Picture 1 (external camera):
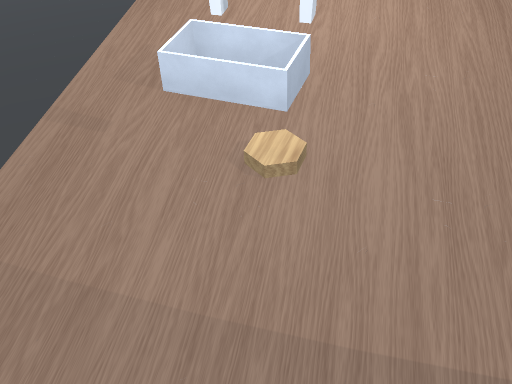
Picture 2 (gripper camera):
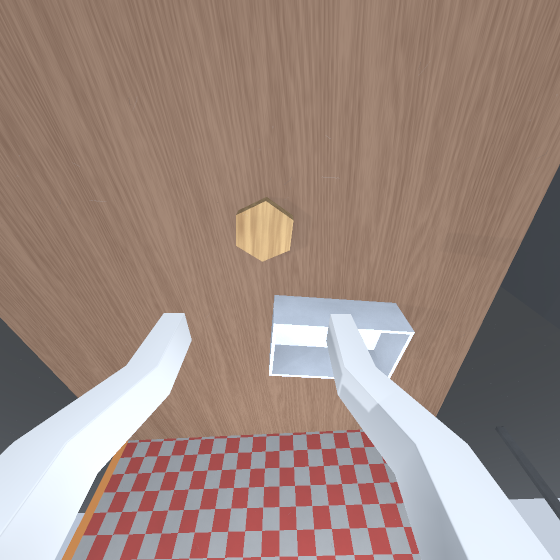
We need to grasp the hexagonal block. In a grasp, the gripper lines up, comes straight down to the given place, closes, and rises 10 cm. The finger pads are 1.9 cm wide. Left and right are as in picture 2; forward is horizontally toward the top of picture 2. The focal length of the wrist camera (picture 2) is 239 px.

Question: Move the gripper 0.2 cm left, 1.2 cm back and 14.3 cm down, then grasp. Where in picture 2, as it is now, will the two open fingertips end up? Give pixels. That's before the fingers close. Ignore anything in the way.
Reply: (232, 237) and (301, 237)

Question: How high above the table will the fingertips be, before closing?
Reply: 2.4 cm

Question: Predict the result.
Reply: The fingers miss it, and close on air.

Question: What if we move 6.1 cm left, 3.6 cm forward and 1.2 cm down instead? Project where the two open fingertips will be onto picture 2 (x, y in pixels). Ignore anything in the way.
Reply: (46, 250) and (199, 251)

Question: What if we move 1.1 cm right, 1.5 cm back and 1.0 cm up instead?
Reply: (210, 364) and (350, 364)
